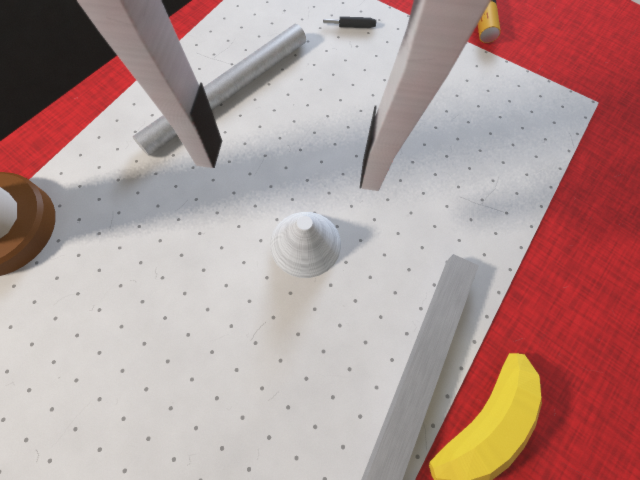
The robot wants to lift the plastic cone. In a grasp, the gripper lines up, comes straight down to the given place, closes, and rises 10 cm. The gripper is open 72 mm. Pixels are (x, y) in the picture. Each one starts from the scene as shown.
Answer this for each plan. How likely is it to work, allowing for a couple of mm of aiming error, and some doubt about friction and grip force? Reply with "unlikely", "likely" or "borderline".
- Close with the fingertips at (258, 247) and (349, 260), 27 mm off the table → unlikely
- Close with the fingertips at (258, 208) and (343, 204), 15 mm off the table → unlikely
